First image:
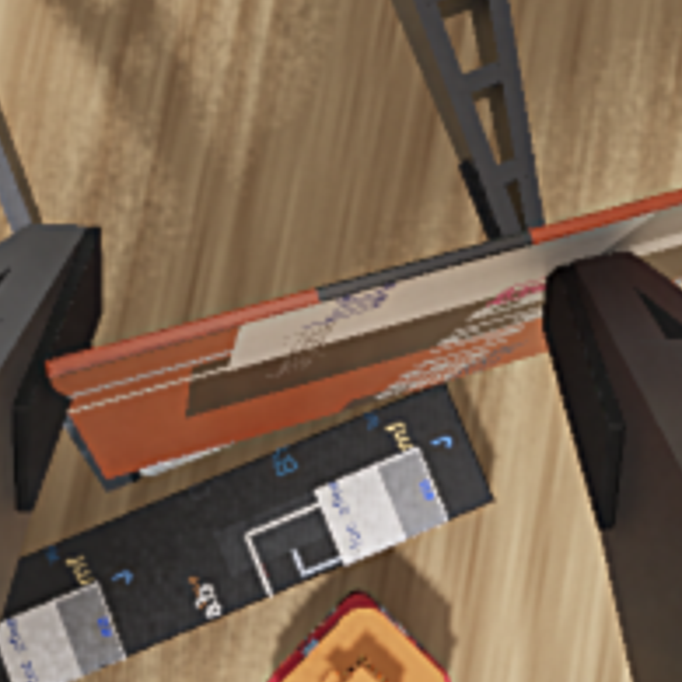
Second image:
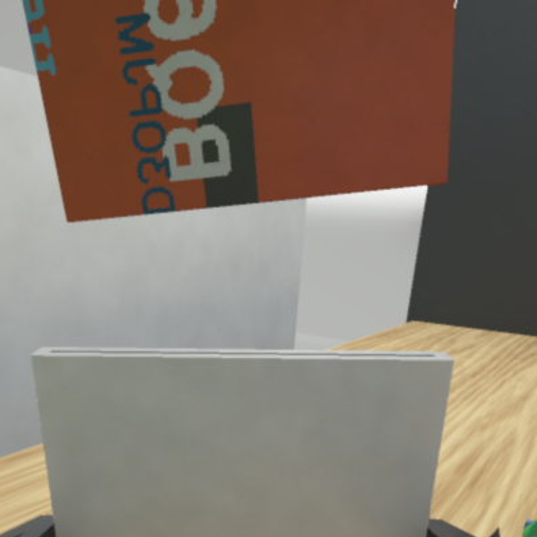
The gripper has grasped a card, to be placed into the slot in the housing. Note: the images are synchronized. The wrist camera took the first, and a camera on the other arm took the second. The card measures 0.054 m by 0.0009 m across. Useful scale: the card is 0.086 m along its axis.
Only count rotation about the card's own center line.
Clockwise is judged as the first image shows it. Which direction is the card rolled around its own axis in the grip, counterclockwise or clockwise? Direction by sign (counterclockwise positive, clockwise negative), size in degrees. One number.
18
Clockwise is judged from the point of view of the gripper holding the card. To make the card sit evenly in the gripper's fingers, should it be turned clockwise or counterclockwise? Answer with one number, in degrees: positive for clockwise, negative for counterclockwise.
18
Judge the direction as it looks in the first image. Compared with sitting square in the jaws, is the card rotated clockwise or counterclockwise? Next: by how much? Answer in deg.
18 deg counterclockwise
